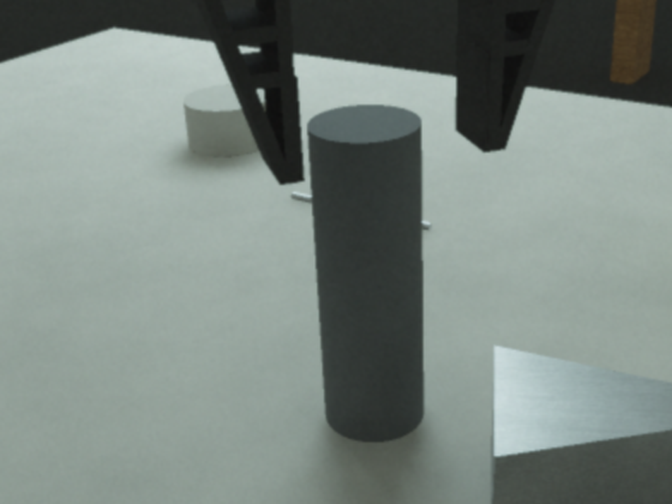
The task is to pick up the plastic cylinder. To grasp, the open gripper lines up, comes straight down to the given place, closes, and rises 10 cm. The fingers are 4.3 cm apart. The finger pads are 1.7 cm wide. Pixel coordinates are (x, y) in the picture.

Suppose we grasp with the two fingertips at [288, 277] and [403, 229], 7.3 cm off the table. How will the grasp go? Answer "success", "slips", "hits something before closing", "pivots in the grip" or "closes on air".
hits something before closing
